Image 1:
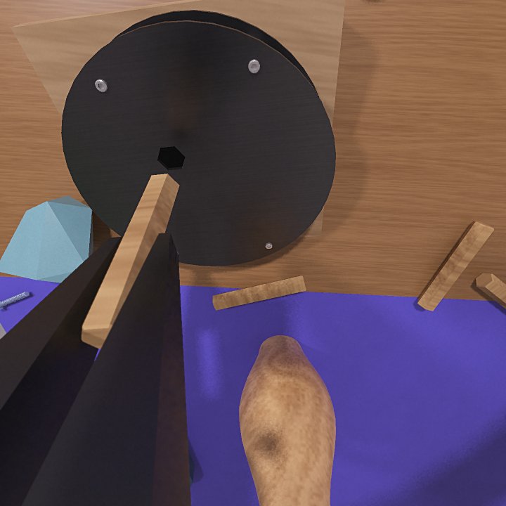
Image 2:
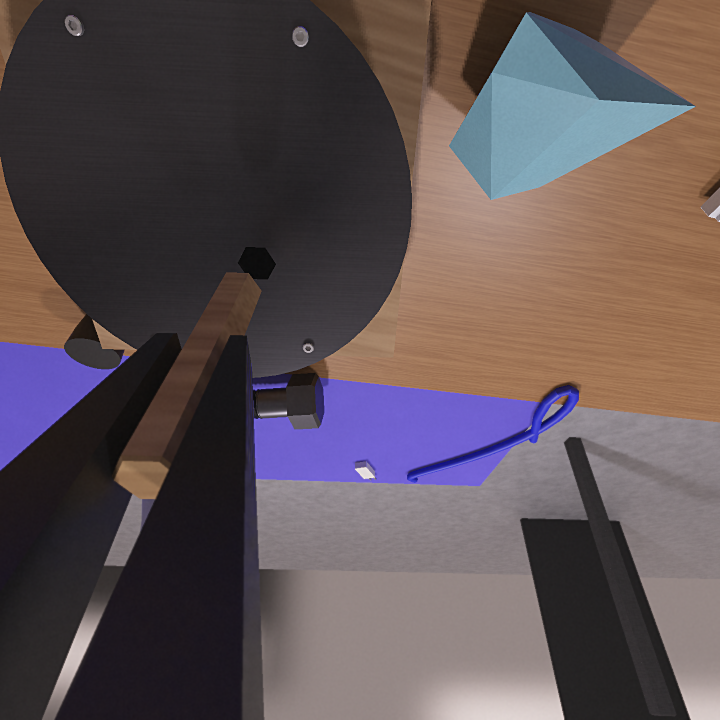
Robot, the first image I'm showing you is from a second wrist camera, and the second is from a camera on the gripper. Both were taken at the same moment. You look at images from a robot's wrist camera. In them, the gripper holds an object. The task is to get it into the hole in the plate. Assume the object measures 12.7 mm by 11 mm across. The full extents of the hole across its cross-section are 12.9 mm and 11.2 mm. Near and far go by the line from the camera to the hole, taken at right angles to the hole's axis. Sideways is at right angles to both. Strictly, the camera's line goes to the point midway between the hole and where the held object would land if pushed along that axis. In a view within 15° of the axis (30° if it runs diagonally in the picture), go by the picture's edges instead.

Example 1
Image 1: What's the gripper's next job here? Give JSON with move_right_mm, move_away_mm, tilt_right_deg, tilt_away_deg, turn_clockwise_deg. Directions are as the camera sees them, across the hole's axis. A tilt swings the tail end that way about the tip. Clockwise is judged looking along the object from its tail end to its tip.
{"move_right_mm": -0.6, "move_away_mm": 0.4, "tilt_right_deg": 2, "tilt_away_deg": 3, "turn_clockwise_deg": 0}
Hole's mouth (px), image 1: (171,158)
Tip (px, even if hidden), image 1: (164,186)
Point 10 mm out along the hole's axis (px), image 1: (167,170)
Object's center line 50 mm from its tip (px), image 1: (128,281)
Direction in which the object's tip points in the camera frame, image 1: [-0.01, -0.69, 0.72]
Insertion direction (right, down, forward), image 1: [-0.01, -0.74, 0.68]
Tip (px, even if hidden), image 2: (240,289)
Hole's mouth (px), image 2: (256,263)
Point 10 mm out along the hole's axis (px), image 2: (250,274)
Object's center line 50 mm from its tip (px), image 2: (184,406)
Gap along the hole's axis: 21.3 mm
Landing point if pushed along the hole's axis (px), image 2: (254,263)
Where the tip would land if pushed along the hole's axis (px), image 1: (172,158)
